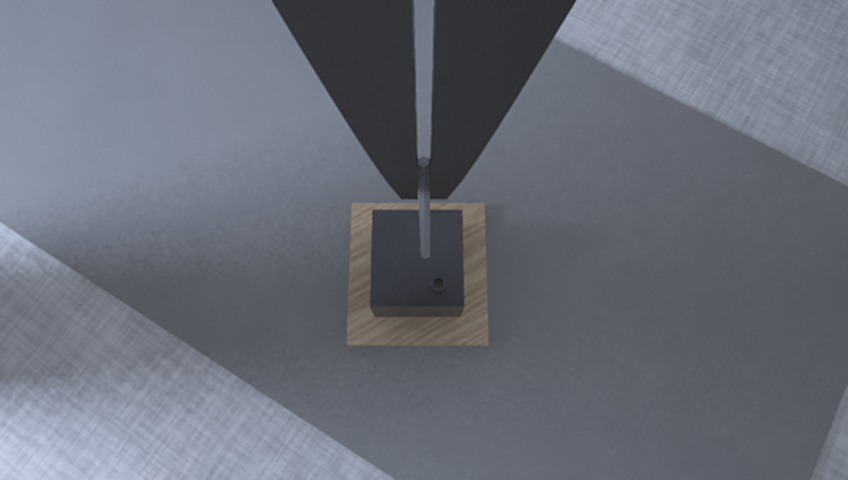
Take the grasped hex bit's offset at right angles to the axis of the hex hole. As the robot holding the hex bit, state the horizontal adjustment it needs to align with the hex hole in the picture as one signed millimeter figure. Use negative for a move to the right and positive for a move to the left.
-6.6 mm

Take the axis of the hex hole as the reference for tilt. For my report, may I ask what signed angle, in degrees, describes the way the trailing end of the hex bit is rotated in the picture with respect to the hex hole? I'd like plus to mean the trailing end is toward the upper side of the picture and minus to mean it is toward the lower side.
+5°

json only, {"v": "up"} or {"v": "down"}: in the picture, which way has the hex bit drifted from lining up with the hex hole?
{"v": "up"}

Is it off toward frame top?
Yes
